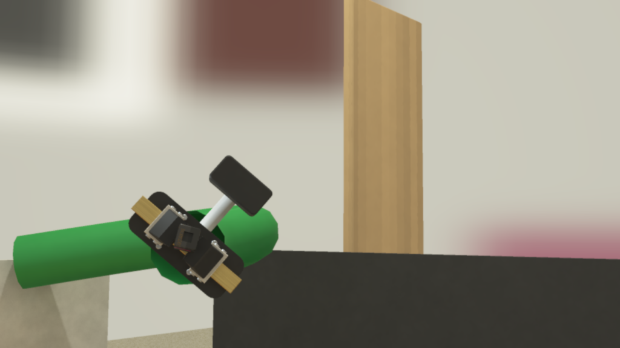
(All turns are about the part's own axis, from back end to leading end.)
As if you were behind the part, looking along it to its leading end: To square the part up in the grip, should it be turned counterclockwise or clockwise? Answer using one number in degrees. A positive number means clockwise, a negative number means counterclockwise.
-26
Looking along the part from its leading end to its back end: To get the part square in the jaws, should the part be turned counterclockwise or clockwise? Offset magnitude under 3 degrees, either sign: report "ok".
clockwise
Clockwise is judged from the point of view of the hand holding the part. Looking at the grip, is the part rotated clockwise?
yes
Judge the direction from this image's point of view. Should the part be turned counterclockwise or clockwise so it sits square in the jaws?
clockwise
